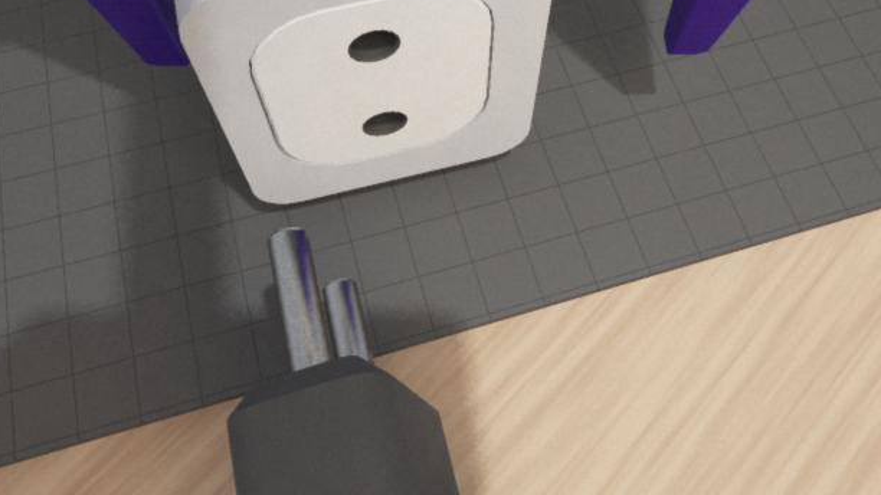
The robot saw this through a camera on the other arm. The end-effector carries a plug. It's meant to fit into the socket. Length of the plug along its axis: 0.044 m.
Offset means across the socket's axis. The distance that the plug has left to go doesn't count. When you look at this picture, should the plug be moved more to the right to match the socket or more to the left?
right

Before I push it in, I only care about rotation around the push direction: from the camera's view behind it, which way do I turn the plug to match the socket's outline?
Clockwise

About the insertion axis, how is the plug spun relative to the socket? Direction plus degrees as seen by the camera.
CCW 10°
